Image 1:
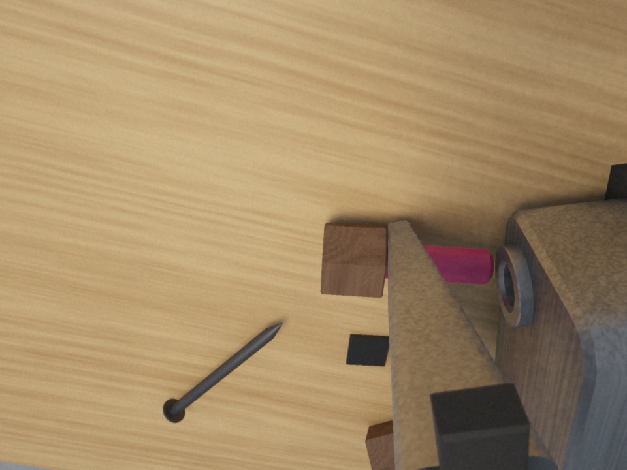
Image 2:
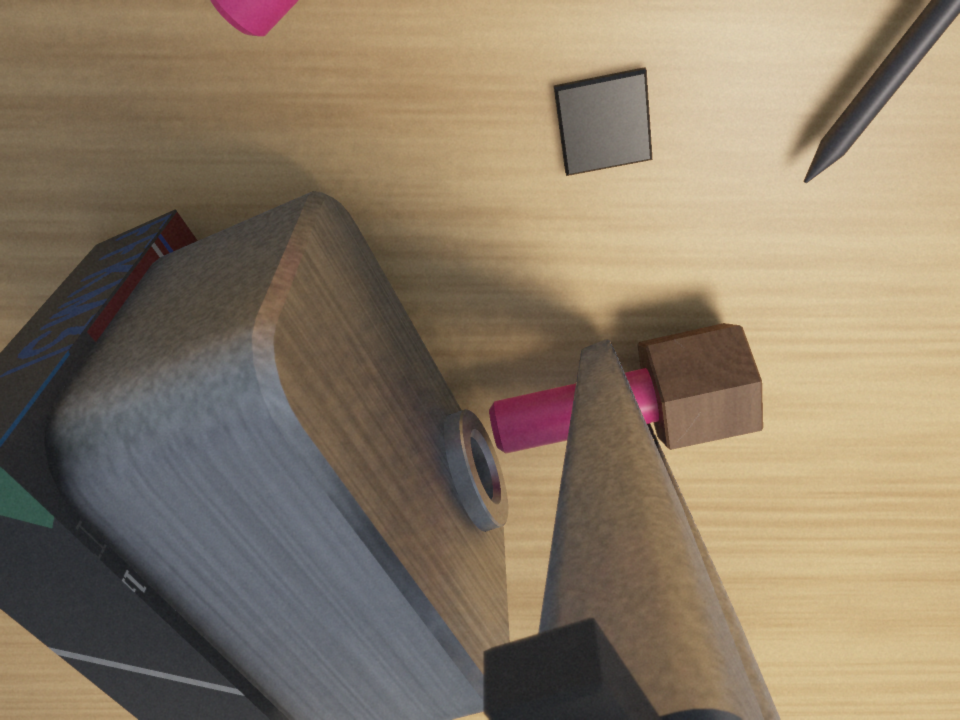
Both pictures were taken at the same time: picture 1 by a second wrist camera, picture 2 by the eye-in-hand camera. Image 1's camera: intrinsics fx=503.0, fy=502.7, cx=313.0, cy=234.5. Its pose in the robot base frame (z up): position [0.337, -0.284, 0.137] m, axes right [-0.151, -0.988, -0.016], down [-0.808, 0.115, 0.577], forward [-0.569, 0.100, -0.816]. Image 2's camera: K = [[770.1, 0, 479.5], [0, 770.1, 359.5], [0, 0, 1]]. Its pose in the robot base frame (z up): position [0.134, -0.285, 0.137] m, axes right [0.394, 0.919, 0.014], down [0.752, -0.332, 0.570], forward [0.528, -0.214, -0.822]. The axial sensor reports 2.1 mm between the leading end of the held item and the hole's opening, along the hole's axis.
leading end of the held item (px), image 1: [489, 267]
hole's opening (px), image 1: [506, 286]
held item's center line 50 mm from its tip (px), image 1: [330, 257]
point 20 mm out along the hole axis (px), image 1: [437, 293]
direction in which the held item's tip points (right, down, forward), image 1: [1.00, 0.06, -0.03]
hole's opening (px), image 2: [486, 466]
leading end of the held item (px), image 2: [493, 428]
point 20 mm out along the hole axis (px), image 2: [581, 435]
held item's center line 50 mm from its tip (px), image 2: [733, 377]
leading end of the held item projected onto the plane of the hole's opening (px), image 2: [484, 431]
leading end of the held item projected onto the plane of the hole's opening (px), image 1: [496, 266]

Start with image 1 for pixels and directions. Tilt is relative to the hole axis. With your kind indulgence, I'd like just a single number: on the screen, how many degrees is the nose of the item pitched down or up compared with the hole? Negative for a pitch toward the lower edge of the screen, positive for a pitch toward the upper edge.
-9.5°

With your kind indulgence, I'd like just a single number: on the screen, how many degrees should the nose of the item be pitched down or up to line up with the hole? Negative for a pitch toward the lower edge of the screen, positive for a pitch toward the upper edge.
+9.5°

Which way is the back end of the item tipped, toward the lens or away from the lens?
Toward the lens

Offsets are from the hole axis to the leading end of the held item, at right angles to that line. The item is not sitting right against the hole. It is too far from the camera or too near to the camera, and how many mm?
Too far from the camera, by 8 mm.

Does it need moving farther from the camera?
No.

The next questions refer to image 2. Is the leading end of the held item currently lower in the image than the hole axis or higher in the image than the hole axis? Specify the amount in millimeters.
higher, 7 mm

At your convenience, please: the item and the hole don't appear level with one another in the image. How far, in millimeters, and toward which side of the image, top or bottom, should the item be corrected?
Toward the bottom, 7 mm

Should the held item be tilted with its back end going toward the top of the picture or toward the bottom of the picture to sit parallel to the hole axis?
up

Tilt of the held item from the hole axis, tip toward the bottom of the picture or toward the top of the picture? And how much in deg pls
up, 6.3°
